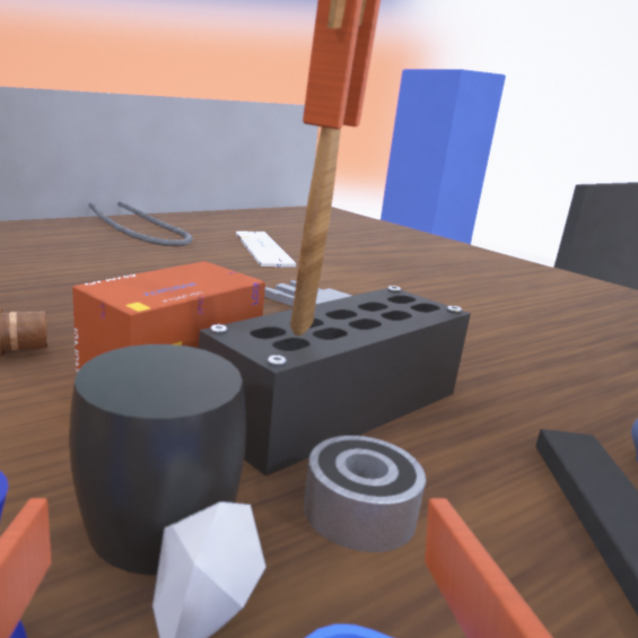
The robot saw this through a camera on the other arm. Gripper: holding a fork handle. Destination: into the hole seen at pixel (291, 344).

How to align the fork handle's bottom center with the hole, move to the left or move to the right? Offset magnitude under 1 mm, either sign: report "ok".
Left

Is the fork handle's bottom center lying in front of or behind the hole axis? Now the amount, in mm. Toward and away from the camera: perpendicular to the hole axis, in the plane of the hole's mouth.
6.2 mm behind

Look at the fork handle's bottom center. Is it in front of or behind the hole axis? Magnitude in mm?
6.2 mm behind

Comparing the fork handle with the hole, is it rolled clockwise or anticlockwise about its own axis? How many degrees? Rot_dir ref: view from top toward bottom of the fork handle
15 degrees anticlockwise

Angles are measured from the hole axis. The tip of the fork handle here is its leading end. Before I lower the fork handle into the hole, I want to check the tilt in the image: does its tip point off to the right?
No

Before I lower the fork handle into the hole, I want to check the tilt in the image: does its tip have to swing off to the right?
Yes

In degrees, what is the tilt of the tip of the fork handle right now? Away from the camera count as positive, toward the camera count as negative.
+12°

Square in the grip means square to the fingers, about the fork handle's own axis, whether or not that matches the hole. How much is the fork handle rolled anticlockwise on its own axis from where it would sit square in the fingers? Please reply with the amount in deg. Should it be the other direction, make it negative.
-1

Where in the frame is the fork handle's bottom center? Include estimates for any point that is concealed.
[300, 331]

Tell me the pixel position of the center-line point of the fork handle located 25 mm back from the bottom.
[308, 276]

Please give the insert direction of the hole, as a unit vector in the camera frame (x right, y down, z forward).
[-0.06, 0.93, 0.37]

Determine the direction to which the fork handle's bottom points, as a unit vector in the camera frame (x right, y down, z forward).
[-0.06, 0.82, 0.56]

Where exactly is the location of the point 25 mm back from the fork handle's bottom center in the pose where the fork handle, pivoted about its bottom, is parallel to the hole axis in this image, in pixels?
[306, 270]

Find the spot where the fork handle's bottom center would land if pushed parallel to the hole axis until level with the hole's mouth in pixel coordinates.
[299, 339]
